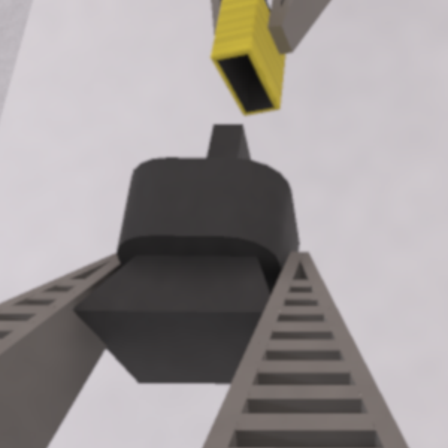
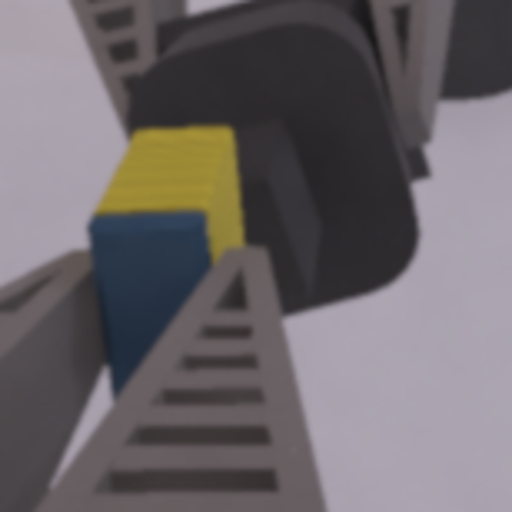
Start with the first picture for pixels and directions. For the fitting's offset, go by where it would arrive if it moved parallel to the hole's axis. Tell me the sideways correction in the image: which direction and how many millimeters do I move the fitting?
Right, 0.7 mm
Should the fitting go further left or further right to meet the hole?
right
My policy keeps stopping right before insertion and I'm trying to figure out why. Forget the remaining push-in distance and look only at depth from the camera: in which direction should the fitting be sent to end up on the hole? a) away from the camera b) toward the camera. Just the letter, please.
b
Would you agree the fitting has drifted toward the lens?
No
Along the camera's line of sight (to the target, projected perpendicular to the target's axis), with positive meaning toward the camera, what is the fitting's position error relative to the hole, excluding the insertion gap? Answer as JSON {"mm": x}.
{"mm": -11.9}
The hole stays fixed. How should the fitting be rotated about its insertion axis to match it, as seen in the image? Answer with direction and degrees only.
counterclockwise 14 degrees
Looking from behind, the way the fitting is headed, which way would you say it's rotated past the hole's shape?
Clockwise.
